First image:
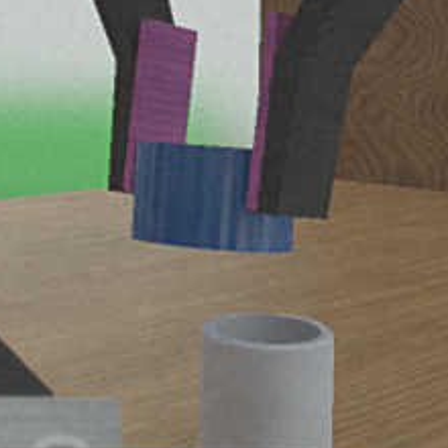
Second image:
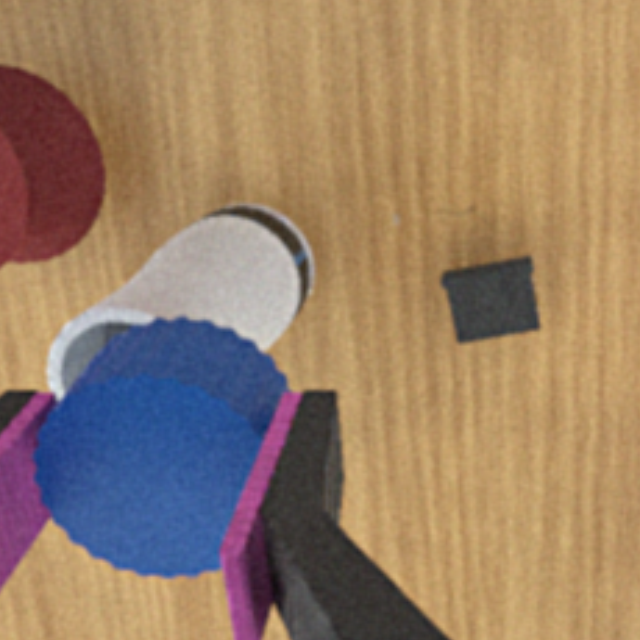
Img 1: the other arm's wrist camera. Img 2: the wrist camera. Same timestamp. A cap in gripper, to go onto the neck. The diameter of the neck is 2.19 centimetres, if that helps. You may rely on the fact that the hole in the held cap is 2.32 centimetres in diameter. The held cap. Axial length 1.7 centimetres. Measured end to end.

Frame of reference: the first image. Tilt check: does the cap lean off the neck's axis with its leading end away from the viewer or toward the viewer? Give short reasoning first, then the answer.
If it were straight, the cap would be seen about 79° from end-on
It's seen about 86° from end-on
Its rear end leans 86 - 79 = 7° away from the viewer, so its leading end points toward the viewer
So: toward
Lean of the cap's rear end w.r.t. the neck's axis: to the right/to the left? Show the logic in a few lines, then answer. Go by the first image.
Leading end at (210, 244)
10 mm back along its center line: (214, 187)
If it were straight, that would be at (211, 188)
The difference has a component of 2.9 px to the right
At about 5.7 px/mm, that's 2.9 / 5.7 = 0.5 mm
Its rear end leans asin(0.5 / 10) = 3° that way, so its leading end points to the left
So: right
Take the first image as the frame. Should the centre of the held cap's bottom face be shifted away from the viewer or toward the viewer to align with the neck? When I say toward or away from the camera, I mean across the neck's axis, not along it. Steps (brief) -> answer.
The first image: leading end at (210, 244), neck at (266, 328)
The second image: leading end at (191, 414), neck at (122, 381)
Let g be the gap along the axis, d the offset away from the first image's camera, and s the offset to the right in the first image
s ≈ -9.8 mm
In the first image it looks 14.2 mm out along the axis: 0.97 g + 0.26 d + 0.01 s = 14.2
In the second image it looks 9.1 mm across the axis (down is positive): 1.0 d + 0.03 s = 9.1
Solving: g = 12.2 mm, d = 9.4 mm
So: toward
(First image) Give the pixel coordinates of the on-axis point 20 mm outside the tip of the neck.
(269, 209)
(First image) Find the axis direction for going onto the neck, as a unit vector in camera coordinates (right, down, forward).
[-0.01, 1.00, 0.08]
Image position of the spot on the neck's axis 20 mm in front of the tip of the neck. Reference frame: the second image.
(64, 433)
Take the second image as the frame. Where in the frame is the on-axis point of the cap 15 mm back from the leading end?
(160, 473)
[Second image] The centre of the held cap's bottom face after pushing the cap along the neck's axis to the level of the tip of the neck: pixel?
(217, 384)
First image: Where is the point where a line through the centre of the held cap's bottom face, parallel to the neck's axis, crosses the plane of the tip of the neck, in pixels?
(209, 311)
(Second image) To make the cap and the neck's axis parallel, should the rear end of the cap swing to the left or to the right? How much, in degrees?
left, 2 degrees
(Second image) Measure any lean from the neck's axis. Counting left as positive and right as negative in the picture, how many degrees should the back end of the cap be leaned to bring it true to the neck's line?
2°
